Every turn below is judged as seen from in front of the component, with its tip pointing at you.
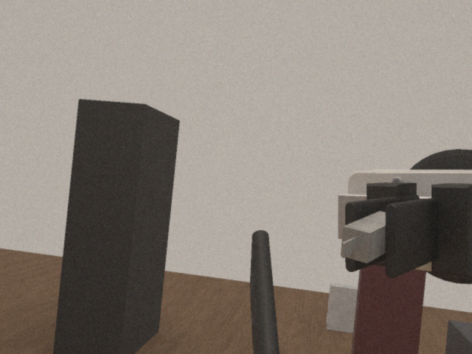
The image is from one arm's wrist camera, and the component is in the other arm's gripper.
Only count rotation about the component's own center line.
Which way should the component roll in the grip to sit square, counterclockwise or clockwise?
Counterclockwise
